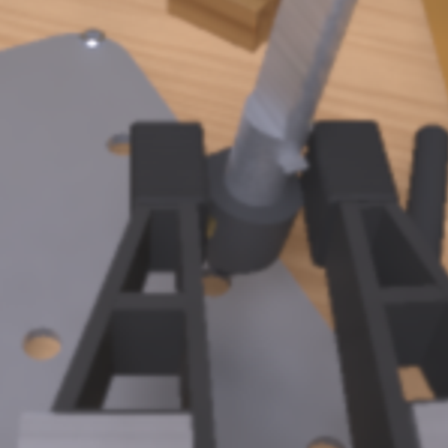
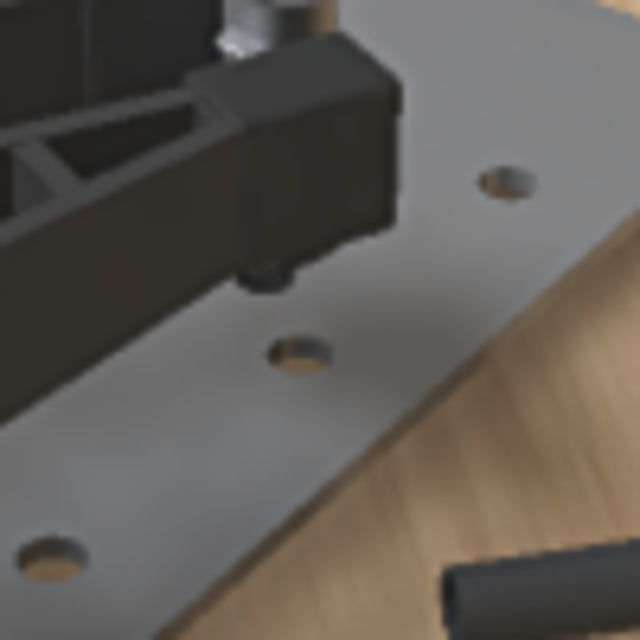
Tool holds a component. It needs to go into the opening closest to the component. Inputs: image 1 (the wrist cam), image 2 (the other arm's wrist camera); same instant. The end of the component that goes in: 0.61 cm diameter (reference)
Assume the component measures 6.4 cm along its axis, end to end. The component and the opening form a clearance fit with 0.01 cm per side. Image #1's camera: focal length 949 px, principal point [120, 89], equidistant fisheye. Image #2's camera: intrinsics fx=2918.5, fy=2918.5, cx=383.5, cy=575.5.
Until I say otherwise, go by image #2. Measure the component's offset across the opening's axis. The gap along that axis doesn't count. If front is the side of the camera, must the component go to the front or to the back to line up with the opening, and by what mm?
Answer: To the back, 3.0 mm.

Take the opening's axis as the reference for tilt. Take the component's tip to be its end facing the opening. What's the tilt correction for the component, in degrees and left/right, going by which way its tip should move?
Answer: 2.8° right

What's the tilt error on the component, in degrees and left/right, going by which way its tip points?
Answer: 2.8° left

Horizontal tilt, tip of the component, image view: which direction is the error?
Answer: Left

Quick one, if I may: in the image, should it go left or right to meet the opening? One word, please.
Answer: right

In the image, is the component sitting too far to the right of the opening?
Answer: No

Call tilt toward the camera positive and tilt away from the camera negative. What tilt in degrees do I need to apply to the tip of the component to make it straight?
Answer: +7.8°
